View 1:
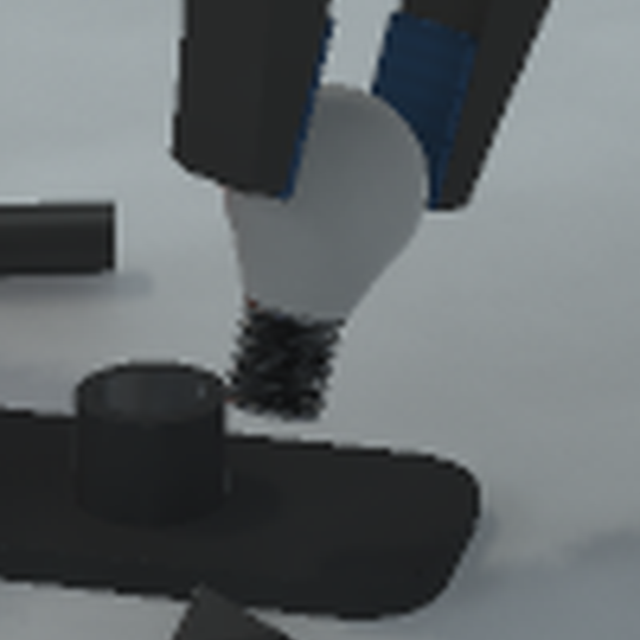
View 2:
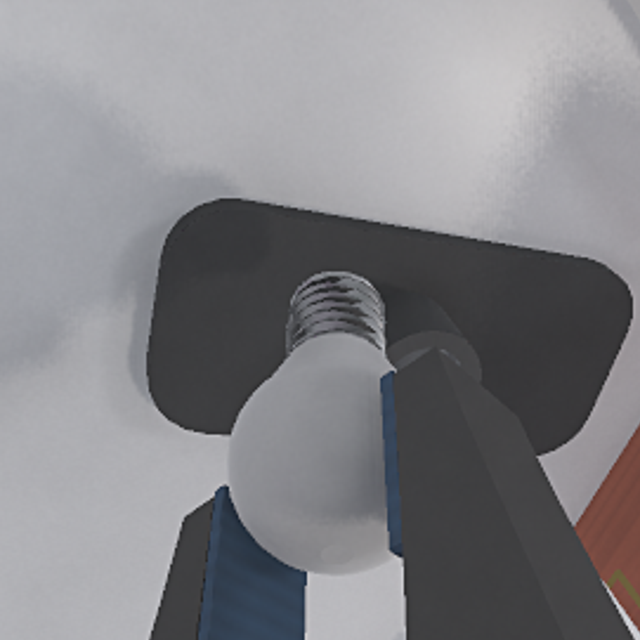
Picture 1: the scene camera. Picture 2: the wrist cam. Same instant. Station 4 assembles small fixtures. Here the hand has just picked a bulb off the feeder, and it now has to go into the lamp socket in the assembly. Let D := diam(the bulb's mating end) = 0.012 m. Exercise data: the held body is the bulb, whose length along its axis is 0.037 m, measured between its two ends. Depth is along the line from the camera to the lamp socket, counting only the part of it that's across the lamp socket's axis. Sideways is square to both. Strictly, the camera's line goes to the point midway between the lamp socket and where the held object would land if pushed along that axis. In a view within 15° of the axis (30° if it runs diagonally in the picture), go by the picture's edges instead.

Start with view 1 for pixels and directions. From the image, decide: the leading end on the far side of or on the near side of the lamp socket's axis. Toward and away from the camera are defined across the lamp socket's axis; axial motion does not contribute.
Near side
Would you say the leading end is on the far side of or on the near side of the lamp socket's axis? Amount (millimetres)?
Near side, 17 mm
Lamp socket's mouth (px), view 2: (423, 386)
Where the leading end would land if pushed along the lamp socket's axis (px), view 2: (326, 289)
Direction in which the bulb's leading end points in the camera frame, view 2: [-0.01, -0.75, 0.66]
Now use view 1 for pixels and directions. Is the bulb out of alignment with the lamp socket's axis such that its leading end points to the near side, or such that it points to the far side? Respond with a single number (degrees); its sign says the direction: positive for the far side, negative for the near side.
-13
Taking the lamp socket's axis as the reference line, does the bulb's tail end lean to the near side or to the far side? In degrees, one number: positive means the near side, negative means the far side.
-13
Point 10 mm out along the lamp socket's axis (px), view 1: (150, 312)
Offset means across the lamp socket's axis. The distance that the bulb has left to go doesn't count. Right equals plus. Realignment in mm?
-13 mm
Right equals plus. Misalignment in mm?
13 mm
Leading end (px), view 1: (270, 408)
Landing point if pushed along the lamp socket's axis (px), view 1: (270, 452)
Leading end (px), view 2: (336, 307)
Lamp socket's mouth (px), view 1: (151, 392)
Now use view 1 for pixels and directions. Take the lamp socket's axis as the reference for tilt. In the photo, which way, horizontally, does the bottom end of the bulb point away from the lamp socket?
Left
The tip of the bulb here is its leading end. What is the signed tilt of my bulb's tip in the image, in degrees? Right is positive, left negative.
-14°
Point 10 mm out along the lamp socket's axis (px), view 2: (446, 424)
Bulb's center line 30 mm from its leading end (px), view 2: (337, 495)
